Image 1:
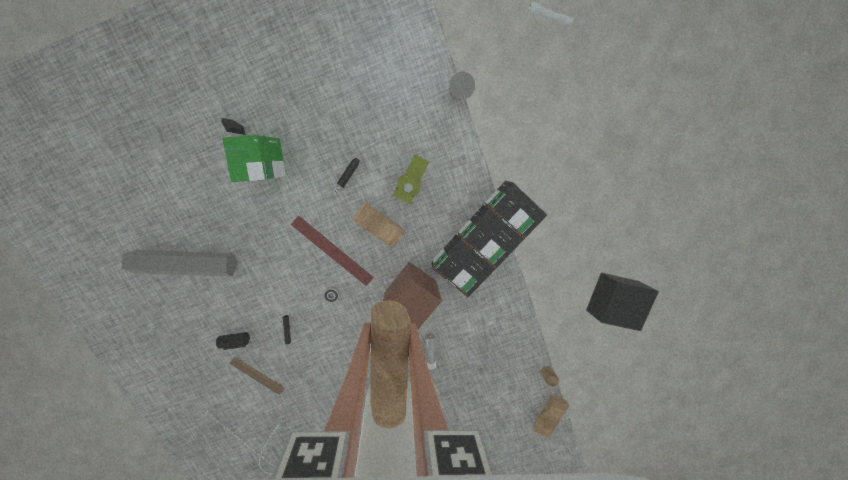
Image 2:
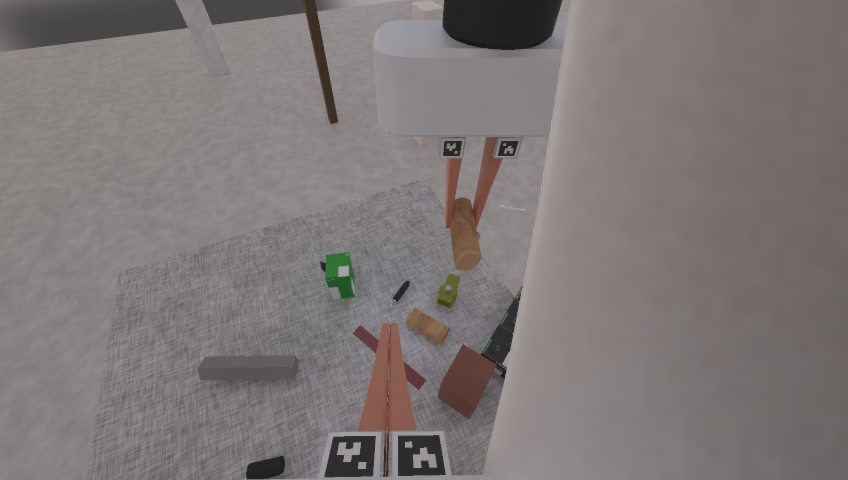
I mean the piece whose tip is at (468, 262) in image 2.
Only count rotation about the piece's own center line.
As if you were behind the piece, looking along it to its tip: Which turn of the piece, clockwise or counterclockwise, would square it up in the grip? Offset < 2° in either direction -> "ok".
Clockwise
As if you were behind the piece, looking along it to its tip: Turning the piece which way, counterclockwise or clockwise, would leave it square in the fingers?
Clockwise
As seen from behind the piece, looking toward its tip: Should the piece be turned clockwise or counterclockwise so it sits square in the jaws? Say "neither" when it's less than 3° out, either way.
Clockwise
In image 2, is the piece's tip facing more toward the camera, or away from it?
Toward
